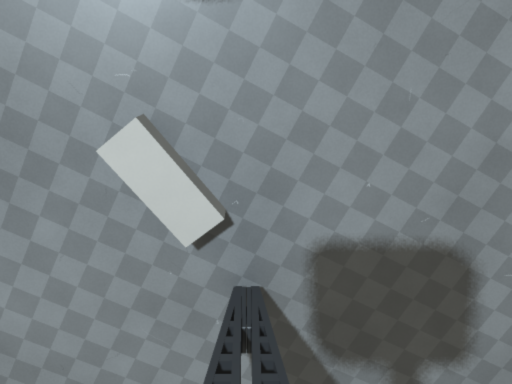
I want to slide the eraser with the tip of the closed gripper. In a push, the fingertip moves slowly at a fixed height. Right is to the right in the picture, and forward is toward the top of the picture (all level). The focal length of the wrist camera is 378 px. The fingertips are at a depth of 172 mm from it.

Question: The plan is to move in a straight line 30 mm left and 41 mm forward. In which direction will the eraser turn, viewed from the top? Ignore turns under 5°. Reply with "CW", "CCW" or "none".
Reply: CW

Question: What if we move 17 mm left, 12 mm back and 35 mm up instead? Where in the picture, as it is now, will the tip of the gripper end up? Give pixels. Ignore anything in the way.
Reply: [200, 379]

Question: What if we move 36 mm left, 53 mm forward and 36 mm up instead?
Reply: [133, 222]

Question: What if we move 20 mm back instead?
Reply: [246, 335]

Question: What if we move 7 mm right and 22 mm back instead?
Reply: [261, 338]
